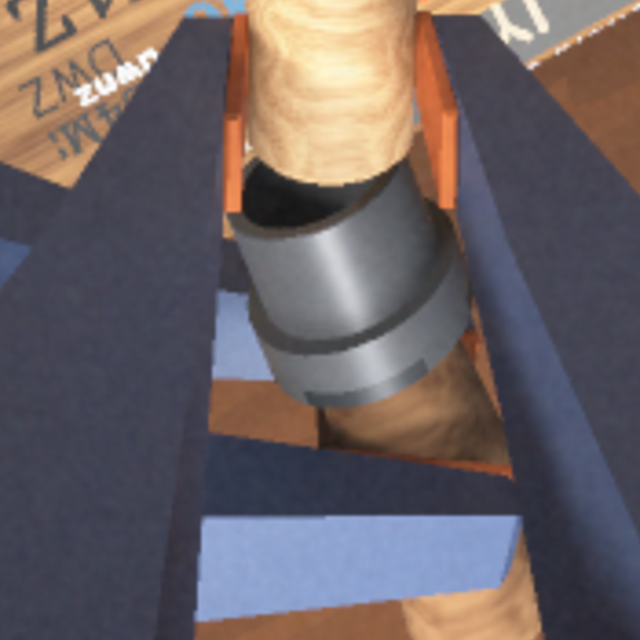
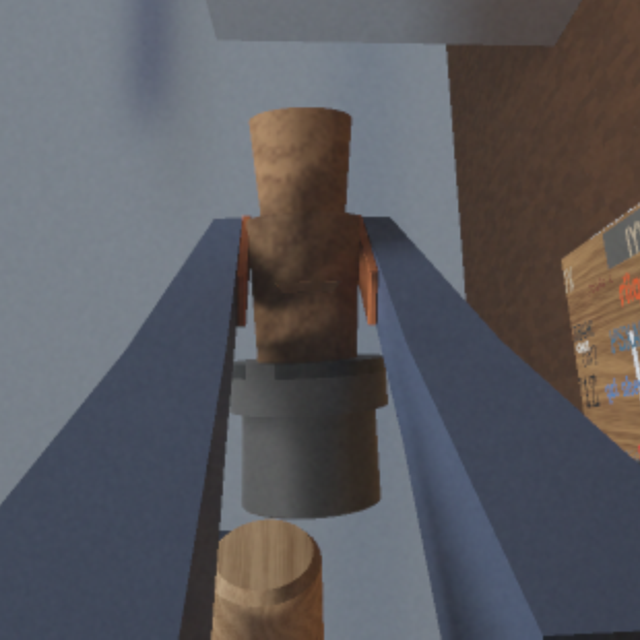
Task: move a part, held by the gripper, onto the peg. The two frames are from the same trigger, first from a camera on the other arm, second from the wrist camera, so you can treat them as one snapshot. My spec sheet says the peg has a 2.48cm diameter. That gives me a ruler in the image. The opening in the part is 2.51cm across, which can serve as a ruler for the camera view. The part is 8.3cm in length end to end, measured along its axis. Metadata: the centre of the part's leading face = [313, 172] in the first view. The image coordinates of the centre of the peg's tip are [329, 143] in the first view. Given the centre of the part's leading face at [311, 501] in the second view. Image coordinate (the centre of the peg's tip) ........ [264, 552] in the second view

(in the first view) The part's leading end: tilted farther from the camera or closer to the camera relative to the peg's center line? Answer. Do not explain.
Closer
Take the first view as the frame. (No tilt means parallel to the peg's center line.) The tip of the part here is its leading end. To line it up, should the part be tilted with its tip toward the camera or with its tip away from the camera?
Tilt it 2° with its tip away from the camera.
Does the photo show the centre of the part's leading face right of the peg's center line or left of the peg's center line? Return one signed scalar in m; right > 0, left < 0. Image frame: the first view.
-0.0024
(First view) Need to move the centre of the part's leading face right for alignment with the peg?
Yes
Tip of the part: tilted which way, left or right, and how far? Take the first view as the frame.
21° to the left
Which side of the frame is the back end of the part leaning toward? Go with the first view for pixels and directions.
Right
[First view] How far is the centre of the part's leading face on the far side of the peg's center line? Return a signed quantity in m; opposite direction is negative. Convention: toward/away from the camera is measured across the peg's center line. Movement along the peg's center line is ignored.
0.0102
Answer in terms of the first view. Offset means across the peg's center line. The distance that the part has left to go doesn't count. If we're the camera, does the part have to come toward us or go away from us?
toward us
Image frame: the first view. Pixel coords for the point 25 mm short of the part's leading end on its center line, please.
[365, 304]
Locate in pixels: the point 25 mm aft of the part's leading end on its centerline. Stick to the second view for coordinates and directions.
[307, 370]
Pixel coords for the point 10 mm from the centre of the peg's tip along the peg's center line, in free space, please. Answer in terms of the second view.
[263, 504]
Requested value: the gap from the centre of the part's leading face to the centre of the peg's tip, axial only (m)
0.0110
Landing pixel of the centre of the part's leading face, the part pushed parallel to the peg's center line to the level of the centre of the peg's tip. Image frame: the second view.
[312, 554]
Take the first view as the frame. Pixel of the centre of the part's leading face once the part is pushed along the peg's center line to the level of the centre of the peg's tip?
[314, 108]
